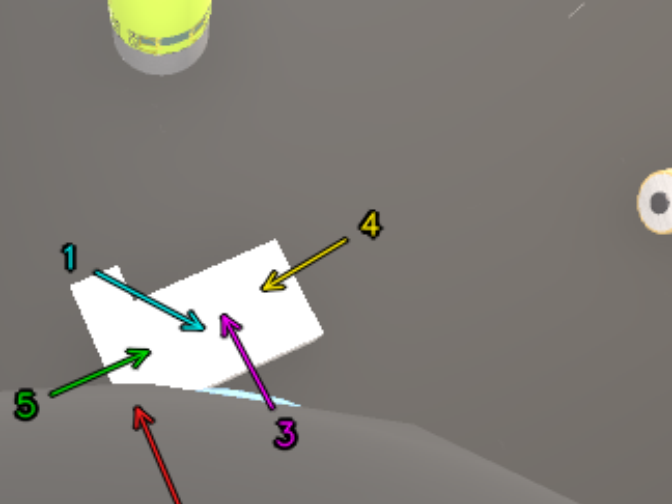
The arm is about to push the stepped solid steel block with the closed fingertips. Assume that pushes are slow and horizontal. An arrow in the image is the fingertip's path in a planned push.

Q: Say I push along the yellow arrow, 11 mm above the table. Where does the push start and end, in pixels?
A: From (345, 240) to (264, 288)

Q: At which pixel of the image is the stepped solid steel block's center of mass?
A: (177, 337)

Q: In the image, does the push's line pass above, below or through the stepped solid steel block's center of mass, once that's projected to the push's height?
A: Through it

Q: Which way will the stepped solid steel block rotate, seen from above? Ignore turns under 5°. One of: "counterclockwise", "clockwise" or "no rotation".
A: no rotation
